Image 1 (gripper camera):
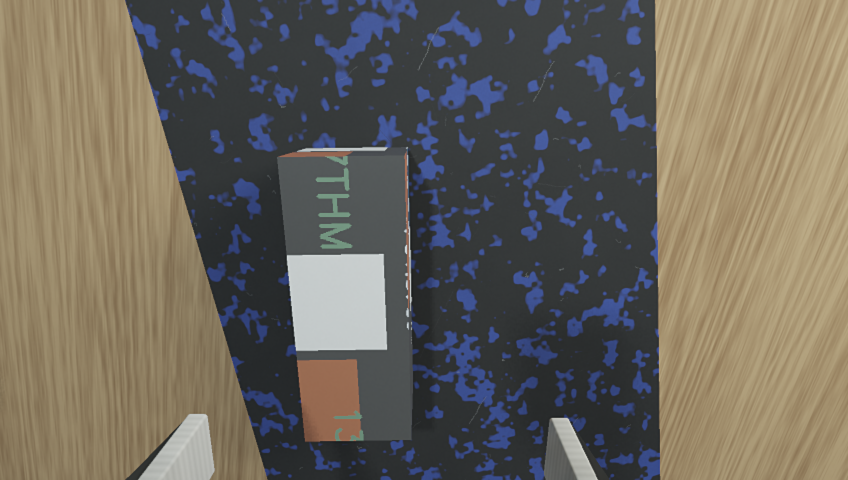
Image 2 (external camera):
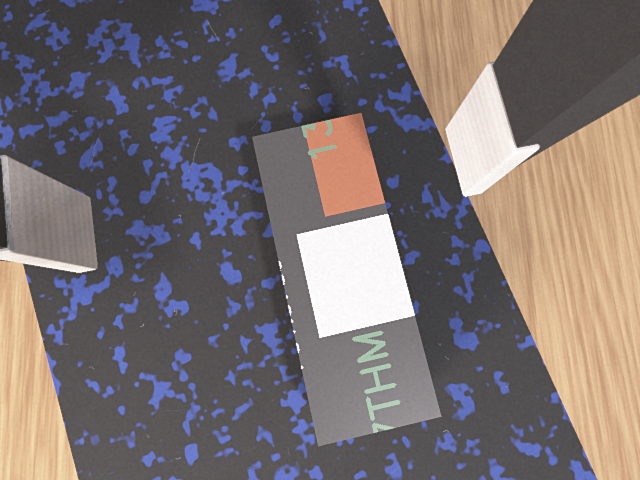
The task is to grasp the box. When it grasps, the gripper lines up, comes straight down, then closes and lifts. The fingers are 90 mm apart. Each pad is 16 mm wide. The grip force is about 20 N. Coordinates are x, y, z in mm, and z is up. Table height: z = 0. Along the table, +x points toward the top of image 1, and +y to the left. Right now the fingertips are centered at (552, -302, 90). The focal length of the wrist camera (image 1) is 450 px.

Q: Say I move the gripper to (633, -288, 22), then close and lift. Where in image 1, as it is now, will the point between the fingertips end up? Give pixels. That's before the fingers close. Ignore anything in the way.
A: (351, 126)

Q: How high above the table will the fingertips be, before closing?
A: 22 mm

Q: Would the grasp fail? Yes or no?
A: Yes
